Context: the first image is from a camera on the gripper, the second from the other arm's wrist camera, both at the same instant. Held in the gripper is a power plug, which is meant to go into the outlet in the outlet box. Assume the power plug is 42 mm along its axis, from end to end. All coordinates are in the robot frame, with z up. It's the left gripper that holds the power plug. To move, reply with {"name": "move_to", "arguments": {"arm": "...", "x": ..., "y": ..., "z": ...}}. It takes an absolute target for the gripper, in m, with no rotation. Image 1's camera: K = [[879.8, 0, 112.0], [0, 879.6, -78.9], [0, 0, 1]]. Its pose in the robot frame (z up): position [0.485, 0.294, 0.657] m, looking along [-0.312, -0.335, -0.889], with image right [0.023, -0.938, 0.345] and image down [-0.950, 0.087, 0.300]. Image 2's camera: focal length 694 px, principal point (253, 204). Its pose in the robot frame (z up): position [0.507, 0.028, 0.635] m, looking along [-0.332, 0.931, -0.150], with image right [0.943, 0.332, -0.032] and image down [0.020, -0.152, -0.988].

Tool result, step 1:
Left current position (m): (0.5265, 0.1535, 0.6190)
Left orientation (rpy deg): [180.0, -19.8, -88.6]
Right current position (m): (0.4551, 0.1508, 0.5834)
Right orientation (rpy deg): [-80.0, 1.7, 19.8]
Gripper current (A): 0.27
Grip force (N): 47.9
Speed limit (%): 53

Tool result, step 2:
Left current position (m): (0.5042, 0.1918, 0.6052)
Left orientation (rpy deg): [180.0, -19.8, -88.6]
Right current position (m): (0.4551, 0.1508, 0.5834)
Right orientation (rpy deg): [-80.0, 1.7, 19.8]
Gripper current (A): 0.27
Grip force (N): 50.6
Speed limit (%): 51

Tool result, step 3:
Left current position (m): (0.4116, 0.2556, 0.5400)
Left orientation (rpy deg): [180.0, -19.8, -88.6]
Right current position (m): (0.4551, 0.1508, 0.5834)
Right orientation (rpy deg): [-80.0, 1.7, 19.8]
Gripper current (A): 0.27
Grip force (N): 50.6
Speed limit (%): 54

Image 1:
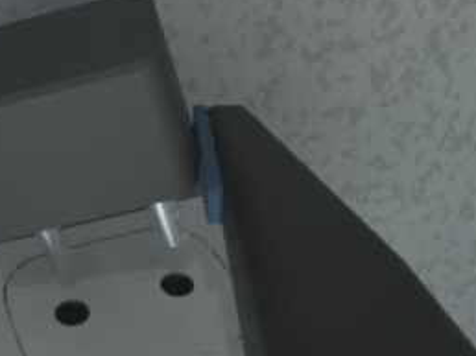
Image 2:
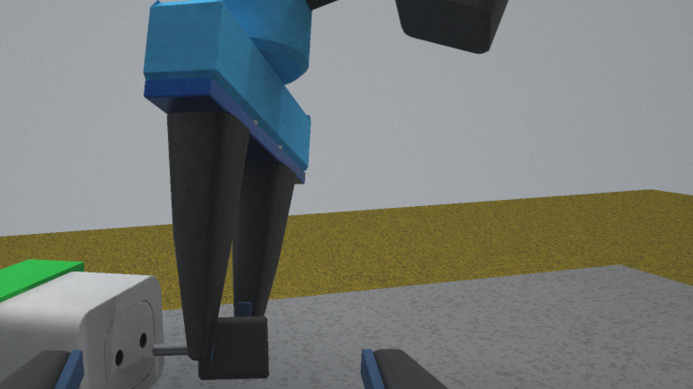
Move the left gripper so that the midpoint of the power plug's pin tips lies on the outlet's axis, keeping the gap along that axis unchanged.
{"name": "move_to", "arguments": {"arm": "left", "x": 0.4116, "y": 0.2542, "z": 0.5400}}

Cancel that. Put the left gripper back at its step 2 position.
{"name": "move_to", "arguments": {"arm": "left", "x": 0.5042, "y": 0.1918, "z": 0.6052}}

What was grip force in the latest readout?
50.6 N
